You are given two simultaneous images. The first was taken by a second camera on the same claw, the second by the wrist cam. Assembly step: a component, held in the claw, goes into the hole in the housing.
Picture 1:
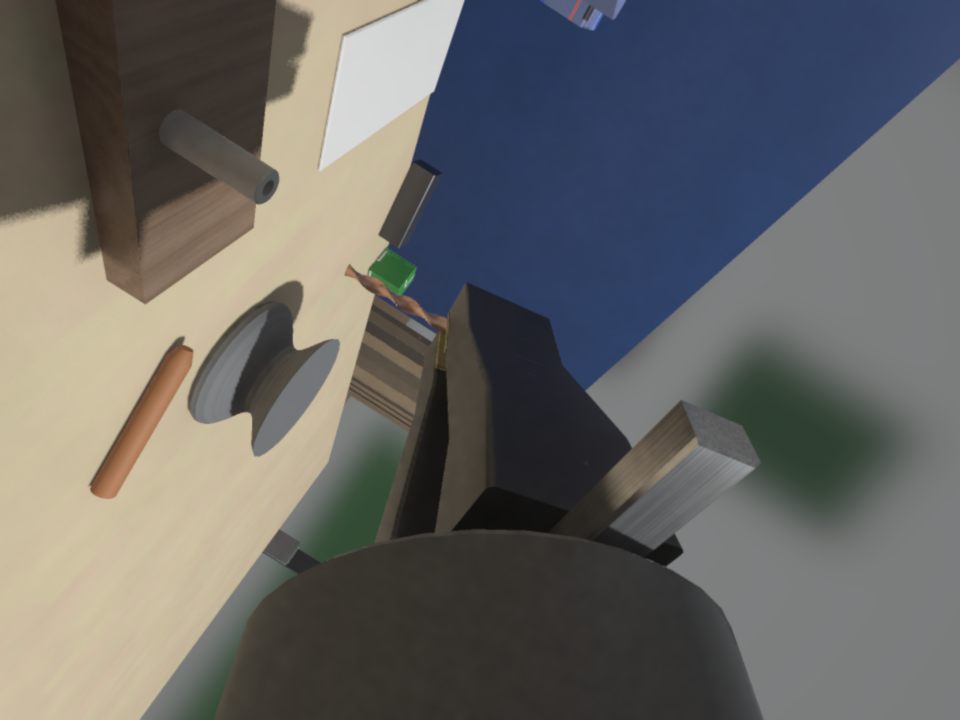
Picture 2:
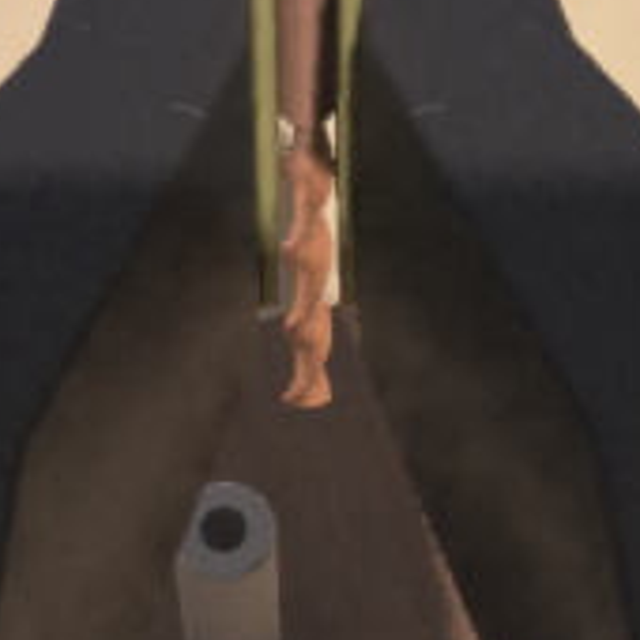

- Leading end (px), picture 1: [346, 269]
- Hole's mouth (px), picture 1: [268, 188]
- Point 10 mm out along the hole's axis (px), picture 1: [304, 211]
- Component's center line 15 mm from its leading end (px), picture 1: [401, 301]
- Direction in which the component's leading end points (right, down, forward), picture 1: [-0.86, -0.50, -0.10]
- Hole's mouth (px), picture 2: [223, 529]
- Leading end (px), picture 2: [306, 397]
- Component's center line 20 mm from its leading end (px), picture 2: [306, 239]
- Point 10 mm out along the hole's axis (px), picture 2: [219, 478]
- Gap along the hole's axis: 2.44 cm
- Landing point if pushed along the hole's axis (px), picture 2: [307, 531]
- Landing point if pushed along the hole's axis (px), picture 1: [260, 214]
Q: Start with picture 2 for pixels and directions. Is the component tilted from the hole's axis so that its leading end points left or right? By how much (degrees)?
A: 1° left
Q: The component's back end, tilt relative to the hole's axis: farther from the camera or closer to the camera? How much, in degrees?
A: 5° farther
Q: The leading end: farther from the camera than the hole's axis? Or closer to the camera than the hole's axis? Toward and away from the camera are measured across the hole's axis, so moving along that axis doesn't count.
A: Closer
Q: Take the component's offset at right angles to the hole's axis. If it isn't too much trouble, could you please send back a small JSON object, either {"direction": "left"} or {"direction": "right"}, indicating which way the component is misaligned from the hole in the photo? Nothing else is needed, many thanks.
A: {"direction": "right"}
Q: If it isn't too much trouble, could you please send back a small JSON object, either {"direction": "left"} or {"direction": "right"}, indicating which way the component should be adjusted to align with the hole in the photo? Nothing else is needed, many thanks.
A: {"direction": "left"}
